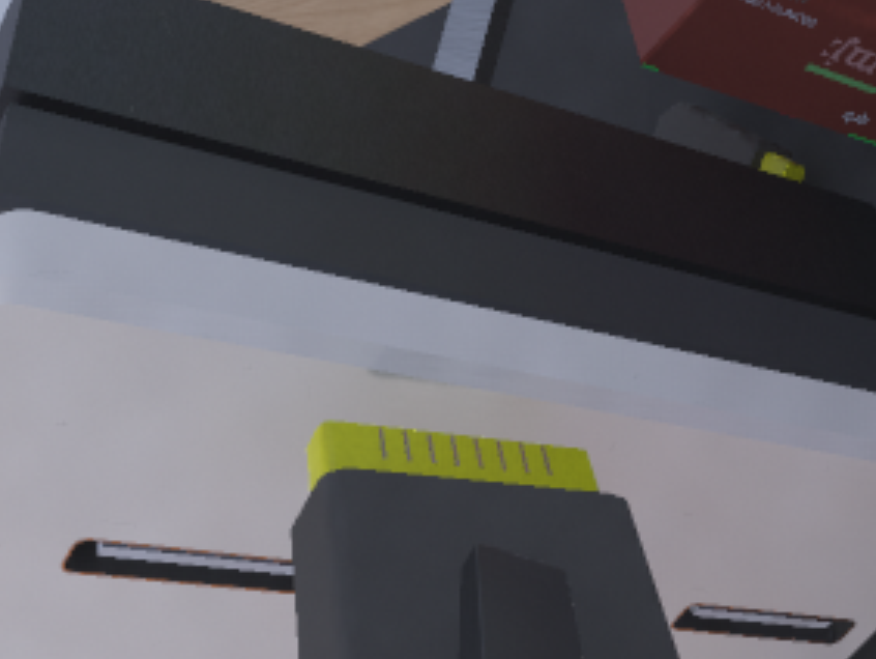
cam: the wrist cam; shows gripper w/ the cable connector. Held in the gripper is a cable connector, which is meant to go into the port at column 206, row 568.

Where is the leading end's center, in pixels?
[452, 449]
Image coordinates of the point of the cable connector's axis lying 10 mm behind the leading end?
[470, 539]
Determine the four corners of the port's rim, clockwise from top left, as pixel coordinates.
[78, 539], [341, 567], [322, 594], [60, 570]
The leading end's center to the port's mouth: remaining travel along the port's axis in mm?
6.6 mm
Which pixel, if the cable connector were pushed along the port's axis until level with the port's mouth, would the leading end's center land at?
[441, 397]
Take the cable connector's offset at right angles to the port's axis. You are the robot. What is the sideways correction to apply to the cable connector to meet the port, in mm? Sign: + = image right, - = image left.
-28.5 mm
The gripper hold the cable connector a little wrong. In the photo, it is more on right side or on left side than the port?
Right side
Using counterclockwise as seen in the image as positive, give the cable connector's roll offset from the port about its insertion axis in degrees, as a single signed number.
4
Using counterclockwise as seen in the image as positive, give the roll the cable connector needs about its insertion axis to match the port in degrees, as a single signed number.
-4
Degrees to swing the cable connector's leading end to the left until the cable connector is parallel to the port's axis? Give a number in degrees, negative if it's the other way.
1
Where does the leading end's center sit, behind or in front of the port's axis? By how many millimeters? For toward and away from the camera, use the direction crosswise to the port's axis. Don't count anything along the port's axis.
In front, 22.8 mm
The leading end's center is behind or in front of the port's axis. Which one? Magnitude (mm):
In front, 22.8 mm
